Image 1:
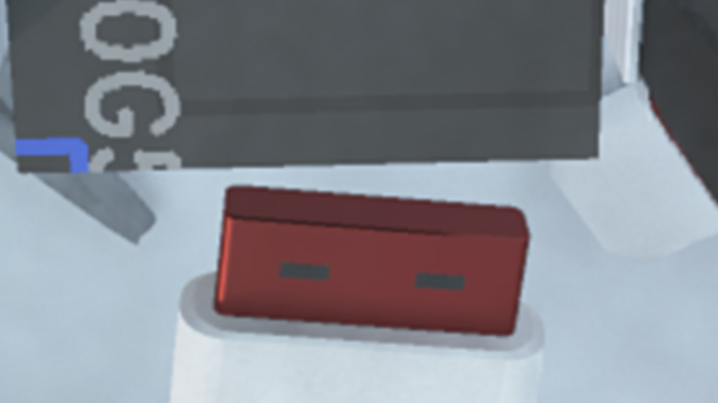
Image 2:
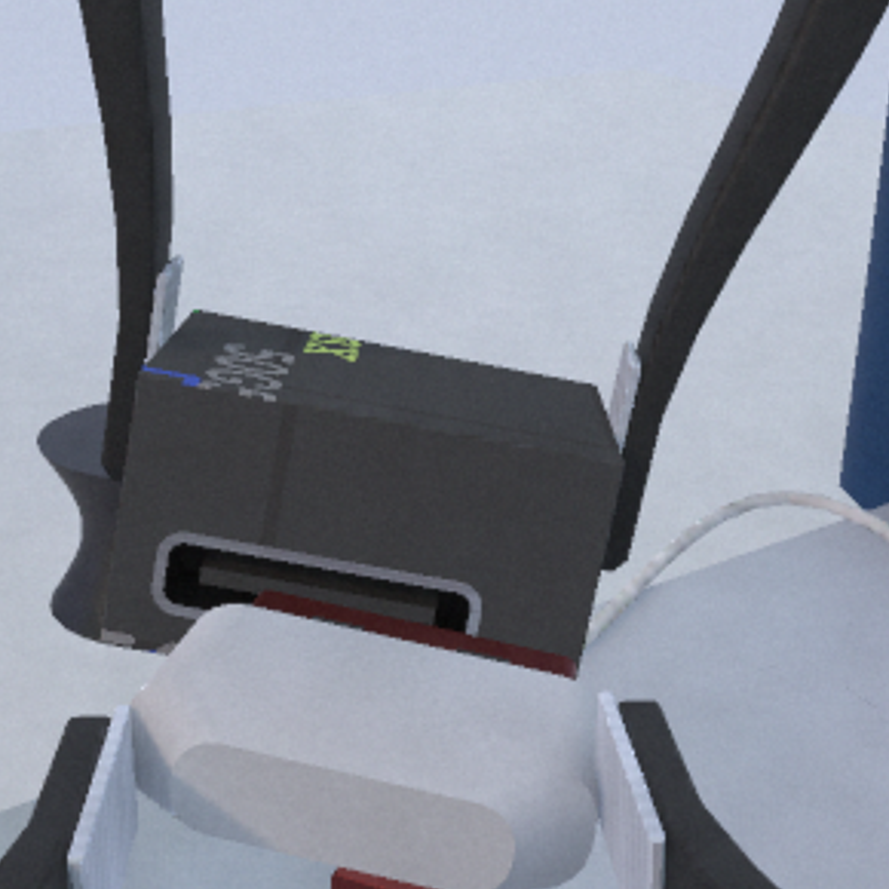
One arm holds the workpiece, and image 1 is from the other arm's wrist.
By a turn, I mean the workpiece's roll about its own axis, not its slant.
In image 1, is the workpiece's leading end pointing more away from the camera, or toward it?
toward

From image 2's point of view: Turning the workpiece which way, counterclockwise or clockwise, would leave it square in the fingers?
counterclockwise
